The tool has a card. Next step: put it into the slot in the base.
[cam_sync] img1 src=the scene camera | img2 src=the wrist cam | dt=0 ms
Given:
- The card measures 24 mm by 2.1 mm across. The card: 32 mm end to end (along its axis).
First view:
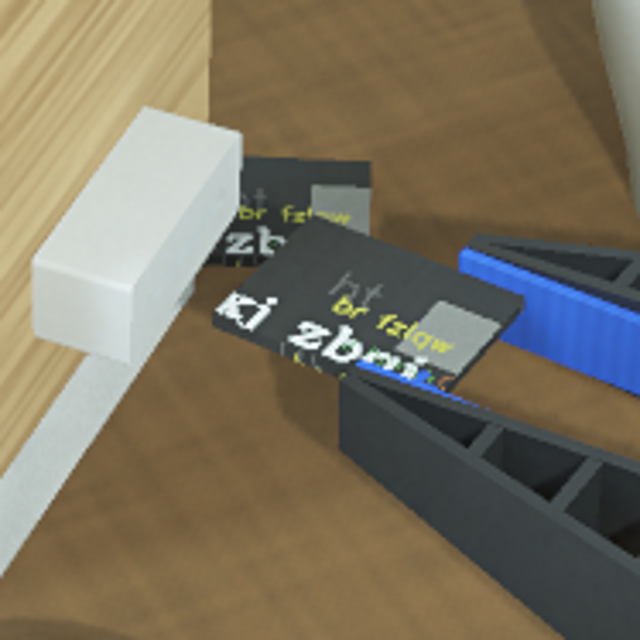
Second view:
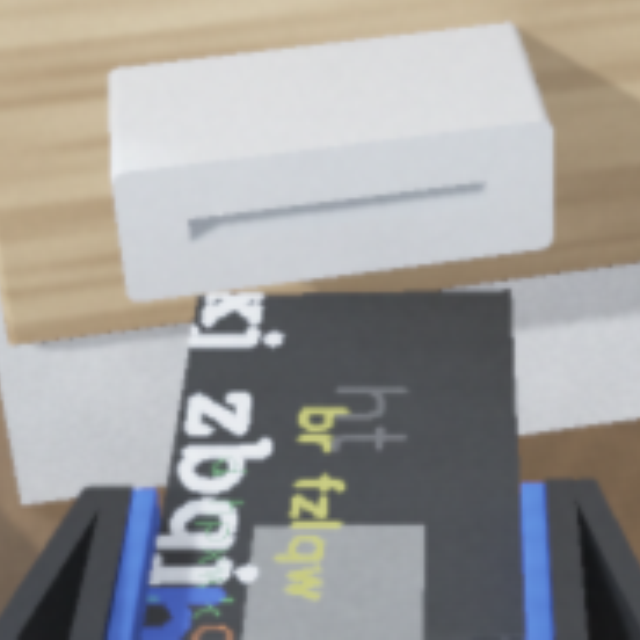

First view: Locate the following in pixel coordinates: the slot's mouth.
[187, 247]
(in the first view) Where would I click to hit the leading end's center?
[262, 269]
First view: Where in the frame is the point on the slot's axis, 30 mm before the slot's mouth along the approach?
[402, 310]
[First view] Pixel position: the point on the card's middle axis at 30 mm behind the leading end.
[465, 349]
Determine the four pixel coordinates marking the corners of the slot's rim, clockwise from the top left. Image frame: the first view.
[224, 186], [223, 201], [148, 310], [148, 296]
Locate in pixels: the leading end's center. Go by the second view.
[354, 301]
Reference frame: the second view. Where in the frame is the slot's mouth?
[338, 211]
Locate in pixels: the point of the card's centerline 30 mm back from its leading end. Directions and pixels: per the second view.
[335, 623]
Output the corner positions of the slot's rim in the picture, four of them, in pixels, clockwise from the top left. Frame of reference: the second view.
[187, 219], [485, 181], [486, 204], [190, 242]
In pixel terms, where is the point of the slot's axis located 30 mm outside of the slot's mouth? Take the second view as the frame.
[391, 499]
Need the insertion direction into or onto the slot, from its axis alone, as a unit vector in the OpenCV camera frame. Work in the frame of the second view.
[-0.15, -0.47, 0.87]
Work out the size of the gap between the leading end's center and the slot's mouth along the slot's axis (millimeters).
10.6 mm
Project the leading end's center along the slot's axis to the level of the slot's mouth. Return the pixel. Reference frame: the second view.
[338, 210]
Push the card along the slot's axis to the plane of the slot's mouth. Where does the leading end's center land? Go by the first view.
[187, 247]
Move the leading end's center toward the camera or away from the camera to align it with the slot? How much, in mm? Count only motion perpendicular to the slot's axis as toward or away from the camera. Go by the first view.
Away, 0.1 mm
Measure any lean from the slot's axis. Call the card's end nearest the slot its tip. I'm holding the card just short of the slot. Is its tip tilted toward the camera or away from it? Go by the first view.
Away from the camera.
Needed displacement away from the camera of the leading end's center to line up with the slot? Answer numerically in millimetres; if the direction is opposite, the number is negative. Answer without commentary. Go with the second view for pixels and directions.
0.1
